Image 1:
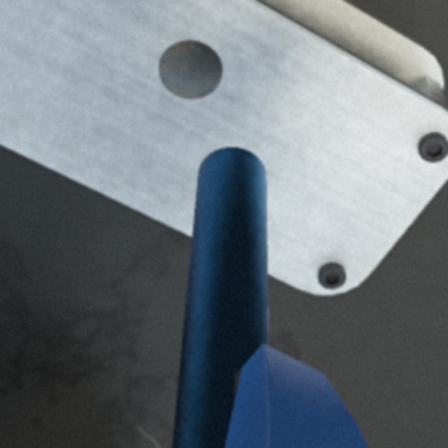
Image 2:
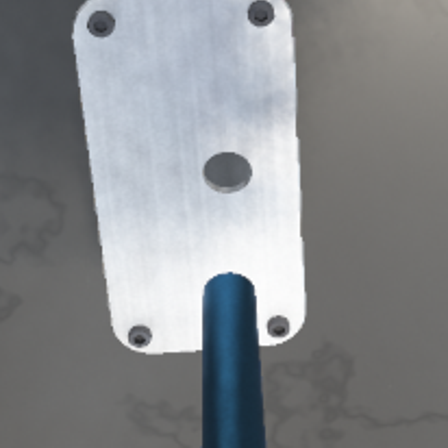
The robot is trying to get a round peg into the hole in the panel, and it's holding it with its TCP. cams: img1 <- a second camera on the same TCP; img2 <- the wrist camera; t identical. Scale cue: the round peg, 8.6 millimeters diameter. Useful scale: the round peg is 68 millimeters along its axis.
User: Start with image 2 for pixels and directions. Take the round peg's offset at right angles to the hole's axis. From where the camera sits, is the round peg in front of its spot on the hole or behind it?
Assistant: behind

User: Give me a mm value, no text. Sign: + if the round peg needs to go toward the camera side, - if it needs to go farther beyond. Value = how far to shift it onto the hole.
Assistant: 7.6

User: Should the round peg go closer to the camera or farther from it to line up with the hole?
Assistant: Closer
